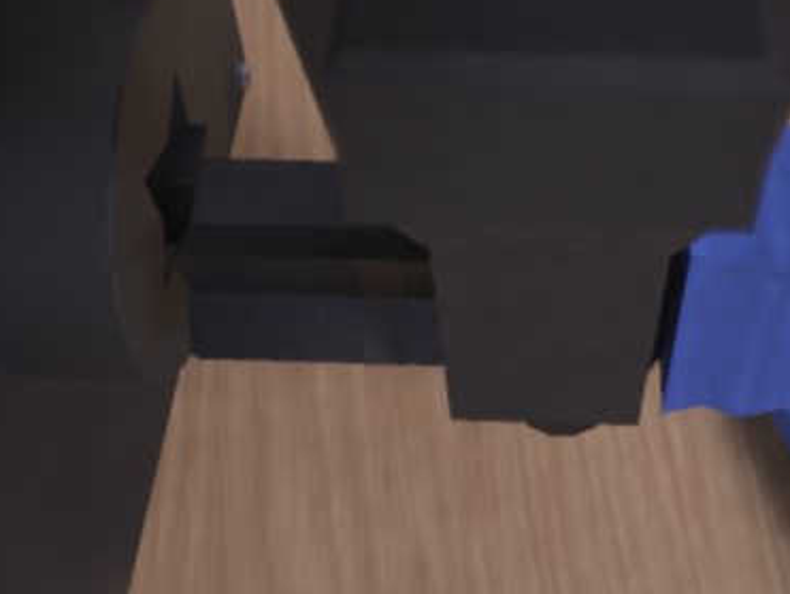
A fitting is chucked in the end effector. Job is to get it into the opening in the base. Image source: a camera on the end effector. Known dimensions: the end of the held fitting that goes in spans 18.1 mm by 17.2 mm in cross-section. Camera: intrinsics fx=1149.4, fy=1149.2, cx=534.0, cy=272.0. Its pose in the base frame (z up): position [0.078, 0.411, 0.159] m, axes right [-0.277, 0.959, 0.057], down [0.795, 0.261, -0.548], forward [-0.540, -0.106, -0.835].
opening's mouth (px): (180, 184)
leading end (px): (203, 259)
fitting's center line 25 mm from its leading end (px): (475, 266)
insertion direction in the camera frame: [-1.00, -0.06, -0.03]
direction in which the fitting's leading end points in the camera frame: [-1.00, -0.03, 0.01]
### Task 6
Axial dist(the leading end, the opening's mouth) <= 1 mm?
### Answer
no
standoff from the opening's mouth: 5.8 mm
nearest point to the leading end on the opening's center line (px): (238, 188)
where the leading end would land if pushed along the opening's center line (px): (139, 255)
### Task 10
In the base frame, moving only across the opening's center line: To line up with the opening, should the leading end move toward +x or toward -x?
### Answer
-x
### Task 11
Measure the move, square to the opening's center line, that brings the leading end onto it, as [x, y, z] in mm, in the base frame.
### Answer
[-12.3, -3.1, -5.8]
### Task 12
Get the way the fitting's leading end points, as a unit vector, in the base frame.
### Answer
[0.25, -0.97, -0.05]
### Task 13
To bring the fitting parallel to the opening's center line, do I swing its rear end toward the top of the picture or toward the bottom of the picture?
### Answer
down
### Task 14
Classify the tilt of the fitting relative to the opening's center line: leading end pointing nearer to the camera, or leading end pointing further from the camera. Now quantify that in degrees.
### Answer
further, 2 degrees
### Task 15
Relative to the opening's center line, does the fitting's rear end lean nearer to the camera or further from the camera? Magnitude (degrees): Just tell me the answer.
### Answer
nearer, 2 degrees
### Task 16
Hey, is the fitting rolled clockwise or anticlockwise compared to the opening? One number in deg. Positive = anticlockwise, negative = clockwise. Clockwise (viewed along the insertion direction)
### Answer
-4
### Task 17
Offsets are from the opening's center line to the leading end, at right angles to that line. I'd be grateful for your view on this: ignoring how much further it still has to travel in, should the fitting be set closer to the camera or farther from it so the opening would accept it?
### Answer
farther
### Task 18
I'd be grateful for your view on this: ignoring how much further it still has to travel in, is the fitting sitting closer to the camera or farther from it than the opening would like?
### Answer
closer
